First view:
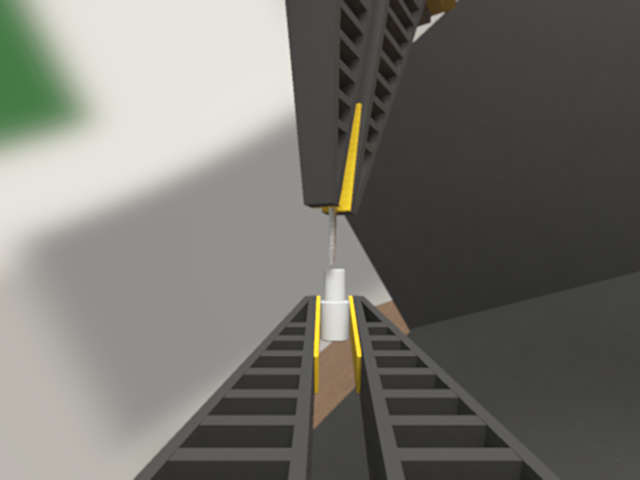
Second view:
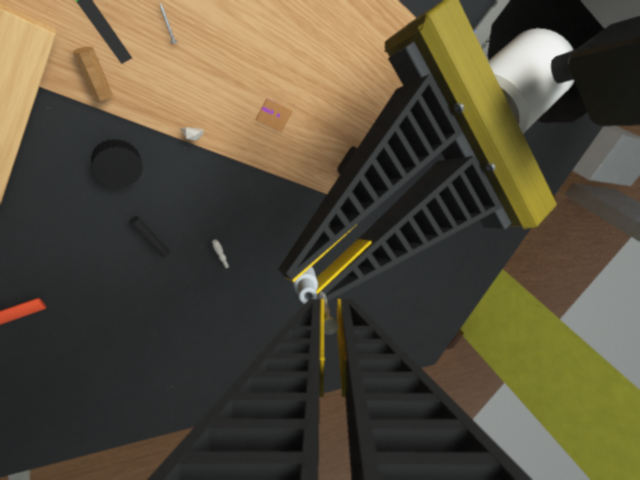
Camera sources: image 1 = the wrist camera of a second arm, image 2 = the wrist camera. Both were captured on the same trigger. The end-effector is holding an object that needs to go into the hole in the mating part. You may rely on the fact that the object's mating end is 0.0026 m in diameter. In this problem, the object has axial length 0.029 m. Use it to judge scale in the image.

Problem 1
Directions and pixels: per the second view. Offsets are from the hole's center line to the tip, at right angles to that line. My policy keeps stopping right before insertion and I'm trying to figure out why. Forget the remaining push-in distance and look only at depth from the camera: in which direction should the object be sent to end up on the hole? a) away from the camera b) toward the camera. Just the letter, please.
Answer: a
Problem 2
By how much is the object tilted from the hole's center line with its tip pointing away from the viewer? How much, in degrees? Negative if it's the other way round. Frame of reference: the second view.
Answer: 2
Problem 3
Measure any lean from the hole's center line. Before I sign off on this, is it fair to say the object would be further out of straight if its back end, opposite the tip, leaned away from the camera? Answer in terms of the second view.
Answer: No
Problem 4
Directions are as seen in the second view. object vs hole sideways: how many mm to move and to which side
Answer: 5 mm, left
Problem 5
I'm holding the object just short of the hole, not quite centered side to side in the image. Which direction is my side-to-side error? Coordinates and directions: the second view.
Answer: Rightward.
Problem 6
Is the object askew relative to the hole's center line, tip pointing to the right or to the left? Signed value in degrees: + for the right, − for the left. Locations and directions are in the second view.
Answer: 1
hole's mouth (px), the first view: [334, 269]
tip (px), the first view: [331, 268]
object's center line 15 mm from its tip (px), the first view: [332, 224]
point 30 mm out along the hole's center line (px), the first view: [334, 184]
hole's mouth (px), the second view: [308, 296]
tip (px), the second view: [321, 291]
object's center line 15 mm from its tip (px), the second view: [325, 308]
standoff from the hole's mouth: 0 mm
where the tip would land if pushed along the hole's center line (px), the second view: [320, 291]
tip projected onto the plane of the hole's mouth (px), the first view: [331, 269]
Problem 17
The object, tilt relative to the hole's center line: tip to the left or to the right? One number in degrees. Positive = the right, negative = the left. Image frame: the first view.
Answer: -2
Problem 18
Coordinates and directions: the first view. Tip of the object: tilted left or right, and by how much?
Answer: Left by 2°
